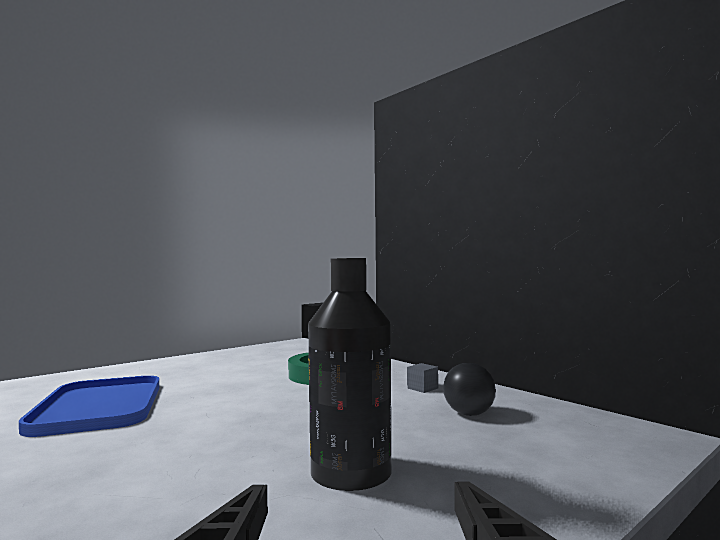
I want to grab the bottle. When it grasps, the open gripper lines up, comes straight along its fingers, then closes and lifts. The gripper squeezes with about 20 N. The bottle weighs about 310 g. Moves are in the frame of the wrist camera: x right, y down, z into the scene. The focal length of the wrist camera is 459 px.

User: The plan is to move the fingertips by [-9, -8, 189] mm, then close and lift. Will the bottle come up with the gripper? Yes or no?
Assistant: Yes

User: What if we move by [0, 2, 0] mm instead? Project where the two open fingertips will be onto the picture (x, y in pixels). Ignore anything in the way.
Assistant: [267, 502] and [454, 500]

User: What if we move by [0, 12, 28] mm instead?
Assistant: [280, 494] and [440, 492]

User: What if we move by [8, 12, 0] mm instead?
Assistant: [289, 532] and [475, 530]

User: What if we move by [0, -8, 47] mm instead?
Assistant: [287, 431] and [433, 429]

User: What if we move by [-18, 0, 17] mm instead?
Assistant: [230, 477] and [399, 475]

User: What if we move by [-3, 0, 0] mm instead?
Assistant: [259, 498] and [446, 495]

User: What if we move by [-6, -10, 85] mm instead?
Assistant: [288, 403] and [412, 402]
